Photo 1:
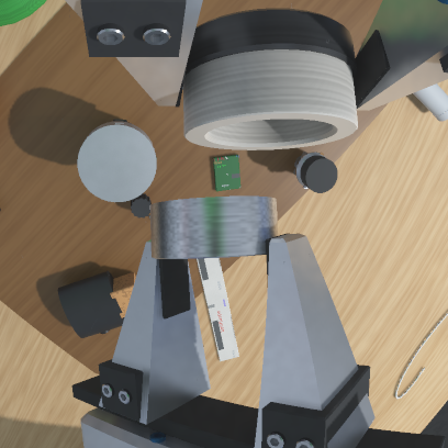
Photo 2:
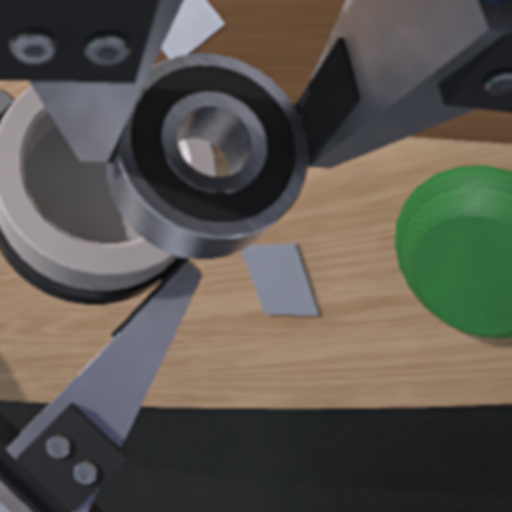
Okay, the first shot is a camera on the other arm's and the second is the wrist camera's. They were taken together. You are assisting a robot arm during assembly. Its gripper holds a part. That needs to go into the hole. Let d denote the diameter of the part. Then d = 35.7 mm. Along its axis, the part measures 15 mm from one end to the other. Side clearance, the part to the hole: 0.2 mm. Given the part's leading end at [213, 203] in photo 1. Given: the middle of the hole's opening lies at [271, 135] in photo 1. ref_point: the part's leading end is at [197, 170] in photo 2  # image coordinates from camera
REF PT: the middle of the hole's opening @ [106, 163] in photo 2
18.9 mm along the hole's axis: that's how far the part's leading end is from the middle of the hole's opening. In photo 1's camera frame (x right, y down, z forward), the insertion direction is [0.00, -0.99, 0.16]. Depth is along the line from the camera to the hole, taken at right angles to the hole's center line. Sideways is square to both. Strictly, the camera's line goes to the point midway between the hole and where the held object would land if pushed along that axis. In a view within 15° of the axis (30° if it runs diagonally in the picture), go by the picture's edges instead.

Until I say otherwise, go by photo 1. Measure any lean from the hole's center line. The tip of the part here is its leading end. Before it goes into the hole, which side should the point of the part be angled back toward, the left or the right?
It should be angled back toward the right.

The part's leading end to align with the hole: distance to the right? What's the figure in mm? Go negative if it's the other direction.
+17

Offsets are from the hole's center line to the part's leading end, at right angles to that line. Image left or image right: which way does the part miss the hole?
Image left
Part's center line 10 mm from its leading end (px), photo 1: [214, 238]
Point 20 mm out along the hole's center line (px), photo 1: [274, 205]

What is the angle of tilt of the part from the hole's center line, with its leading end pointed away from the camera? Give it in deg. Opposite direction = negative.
+1.7

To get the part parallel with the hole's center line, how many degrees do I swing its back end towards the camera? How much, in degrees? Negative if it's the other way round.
-1.7
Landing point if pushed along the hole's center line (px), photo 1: [211, 137]
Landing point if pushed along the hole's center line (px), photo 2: [175, 202]
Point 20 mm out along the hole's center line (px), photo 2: [121, 124]

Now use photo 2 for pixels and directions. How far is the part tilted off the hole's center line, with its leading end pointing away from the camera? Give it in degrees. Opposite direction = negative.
+1.6

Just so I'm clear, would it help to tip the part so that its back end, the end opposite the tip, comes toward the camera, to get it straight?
No
